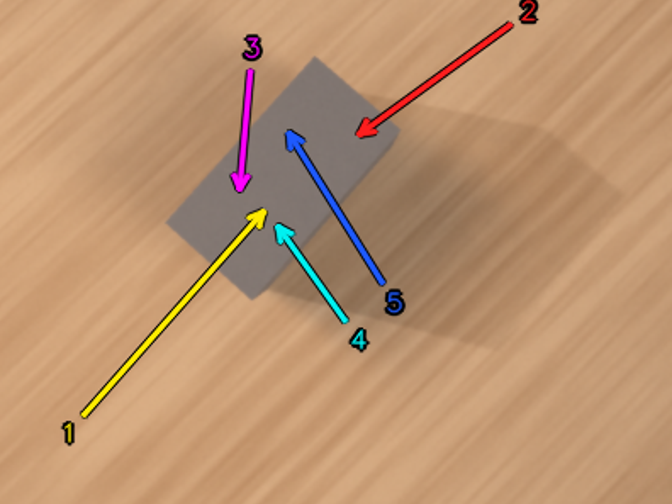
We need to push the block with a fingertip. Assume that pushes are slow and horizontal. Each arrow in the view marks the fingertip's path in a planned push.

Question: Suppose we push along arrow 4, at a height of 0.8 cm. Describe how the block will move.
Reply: It slides, and turns clockwise by about 30° (seen from above).
